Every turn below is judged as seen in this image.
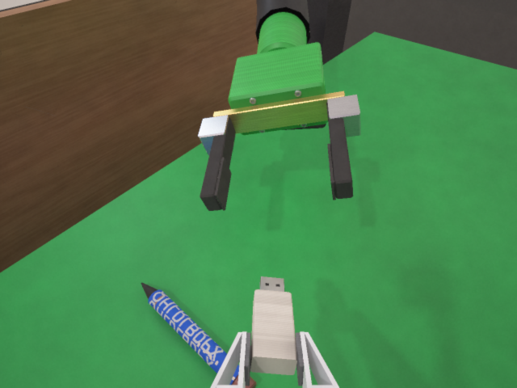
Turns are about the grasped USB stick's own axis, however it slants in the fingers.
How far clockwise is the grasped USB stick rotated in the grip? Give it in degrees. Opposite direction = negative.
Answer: +7
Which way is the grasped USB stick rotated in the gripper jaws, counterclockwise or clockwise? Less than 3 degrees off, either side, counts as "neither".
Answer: Clockwise
